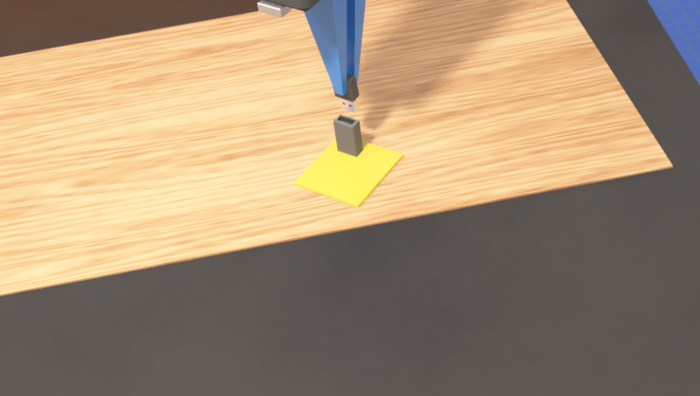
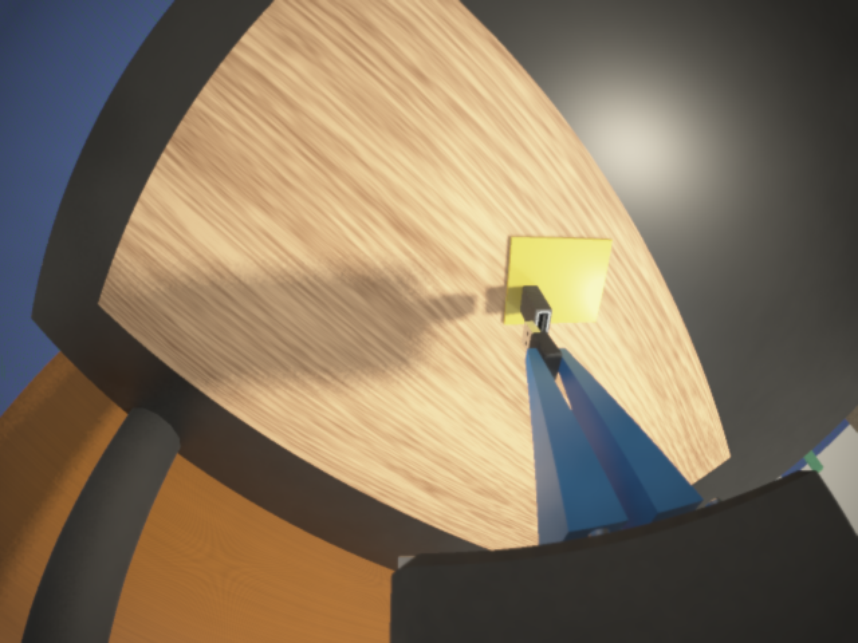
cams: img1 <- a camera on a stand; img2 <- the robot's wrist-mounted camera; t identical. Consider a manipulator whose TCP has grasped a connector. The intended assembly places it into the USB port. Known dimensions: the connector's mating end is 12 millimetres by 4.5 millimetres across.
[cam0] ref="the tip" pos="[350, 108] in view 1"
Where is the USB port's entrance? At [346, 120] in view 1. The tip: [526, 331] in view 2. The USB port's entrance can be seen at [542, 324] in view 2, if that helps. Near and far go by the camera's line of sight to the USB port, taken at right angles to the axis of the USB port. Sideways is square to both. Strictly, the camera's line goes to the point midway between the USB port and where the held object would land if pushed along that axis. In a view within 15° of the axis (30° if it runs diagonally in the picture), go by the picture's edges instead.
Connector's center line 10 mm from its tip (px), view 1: [347, 97]
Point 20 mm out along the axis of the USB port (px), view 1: [343, 96]
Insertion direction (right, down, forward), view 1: [0.10, 0.74, 0.67]
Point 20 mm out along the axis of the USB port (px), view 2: [554, 347]
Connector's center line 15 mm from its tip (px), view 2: [538, 349]
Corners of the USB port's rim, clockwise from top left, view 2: [539, 313], [548, 312], [545, 334], [535, 335]
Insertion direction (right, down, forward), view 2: [-0.03, -0.52, 0.85]
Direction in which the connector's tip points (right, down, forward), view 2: [-0.15, -0.51, 0.85]
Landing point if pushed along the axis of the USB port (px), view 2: [525, 327]
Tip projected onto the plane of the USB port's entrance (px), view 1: [350, 112]
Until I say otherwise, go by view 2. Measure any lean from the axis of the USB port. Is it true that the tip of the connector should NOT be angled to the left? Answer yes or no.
yes
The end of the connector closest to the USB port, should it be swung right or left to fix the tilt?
It should be swung right.
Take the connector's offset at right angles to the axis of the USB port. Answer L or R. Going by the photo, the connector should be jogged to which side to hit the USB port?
R
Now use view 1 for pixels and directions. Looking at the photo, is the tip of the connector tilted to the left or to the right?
To the right.
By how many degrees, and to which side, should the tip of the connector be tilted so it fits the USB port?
4.3° to the left
